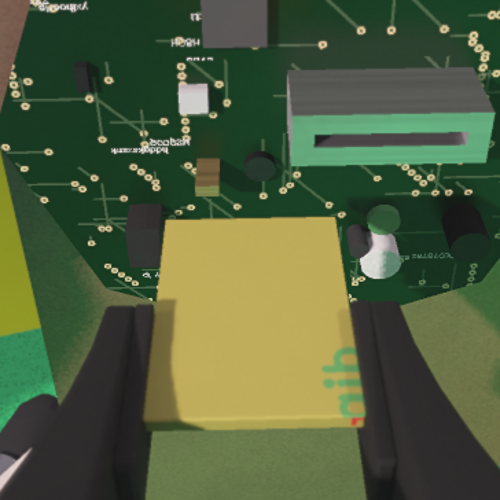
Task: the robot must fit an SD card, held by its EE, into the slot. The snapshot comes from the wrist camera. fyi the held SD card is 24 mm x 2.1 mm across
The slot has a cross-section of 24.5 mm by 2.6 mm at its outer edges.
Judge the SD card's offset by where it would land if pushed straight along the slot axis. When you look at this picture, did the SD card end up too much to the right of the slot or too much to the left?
left
